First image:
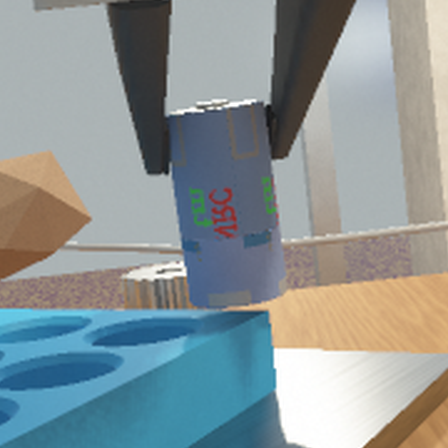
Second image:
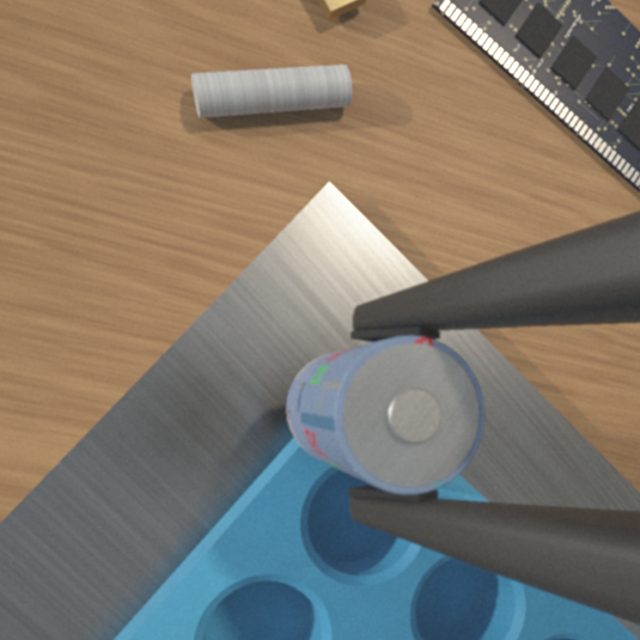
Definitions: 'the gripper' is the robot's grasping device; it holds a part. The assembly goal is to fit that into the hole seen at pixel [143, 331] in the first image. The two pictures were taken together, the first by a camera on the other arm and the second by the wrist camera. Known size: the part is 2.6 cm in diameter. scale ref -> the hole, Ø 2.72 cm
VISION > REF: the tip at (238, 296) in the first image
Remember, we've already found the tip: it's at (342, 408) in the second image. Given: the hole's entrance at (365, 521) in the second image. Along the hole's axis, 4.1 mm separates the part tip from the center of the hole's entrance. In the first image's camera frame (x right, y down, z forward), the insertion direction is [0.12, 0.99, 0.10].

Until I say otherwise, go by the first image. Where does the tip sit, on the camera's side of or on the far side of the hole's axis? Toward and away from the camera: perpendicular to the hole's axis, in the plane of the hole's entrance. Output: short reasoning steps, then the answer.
The first image: tip at (238, 296), hole at (143, 331)
The second image: tip at (342, 408), hole at (365, 521)
Let g be the gap along the axis, d the offset away from the first image's camera, and s the offset to the right in the first image
s ≈ 25.6 mm
In the first image it looks 5.9 mm out along the axis: 0.98 g + 0.21 d - 0.01 s = 5.9
In the second image it looks -18.7 mm out along the axis: 0.27 g - 0.87 d - 0.41 s = -18.7
Solving: g = 4.0 mm, d = 10.7 mm
Final answer: far side
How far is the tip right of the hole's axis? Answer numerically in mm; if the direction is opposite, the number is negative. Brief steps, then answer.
Tip at (238, 296), hole at (143, 331)
Gap along the axis ≈ 4.1 mm
Pushed straight in, it lands at (240, 311)
Its miss has a component of 99.0 px right
Scale that way ≈ 3.87 px/mm
Offset = 99.0 / 3.87 = 25.6 mm
Final answer: 25.6
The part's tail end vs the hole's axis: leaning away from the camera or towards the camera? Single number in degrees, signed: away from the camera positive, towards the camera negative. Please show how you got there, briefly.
If it were straight, the part would be seen about 79° from end-on
It's seen about 77° from end-on
Its tail end leans 79 - 77 = 2° towards the camera, so its tip points away from the camera
Final answer: -2
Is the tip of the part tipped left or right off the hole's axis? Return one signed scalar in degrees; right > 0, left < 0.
1
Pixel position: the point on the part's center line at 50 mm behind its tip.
(213, 107)
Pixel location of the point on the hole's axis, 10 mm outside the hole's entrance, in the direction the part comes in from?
(138, 292)
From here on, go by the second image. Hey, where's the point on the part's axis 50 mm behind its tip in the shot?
(413, 415)
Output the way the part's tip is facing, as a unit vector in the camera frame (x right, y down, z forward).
[-0.33, -0.04, 0.94]
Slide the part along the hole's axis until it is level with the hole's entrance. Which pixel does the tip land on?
(339, 408)
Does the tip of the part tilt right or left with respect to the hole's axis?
left
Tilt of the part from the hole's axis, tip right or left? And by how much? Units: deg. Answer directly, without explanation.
left, 2°
